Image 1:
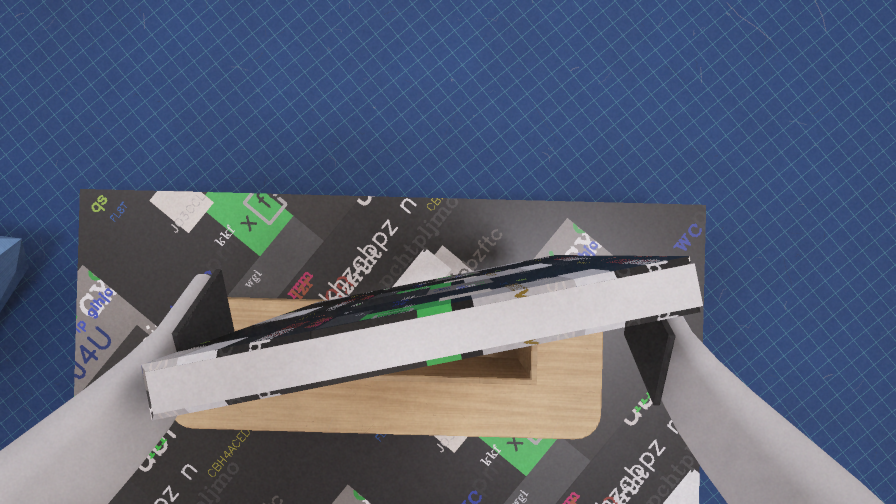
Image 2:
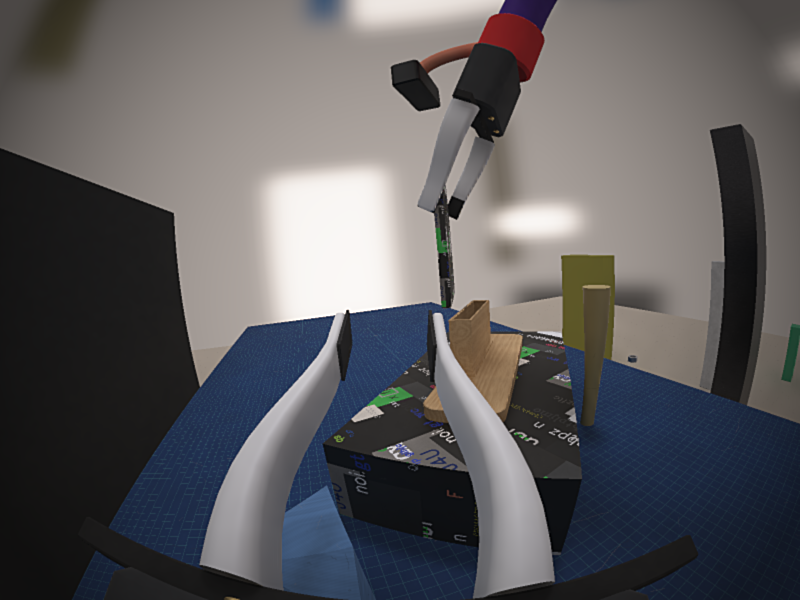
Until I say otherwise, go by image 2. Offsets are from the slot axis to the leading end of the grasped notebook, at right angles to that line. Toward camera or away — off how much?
15 mm away from the camera.
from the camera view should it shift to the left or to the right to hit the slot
to the right
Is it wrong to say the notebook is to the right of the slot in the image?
Yes
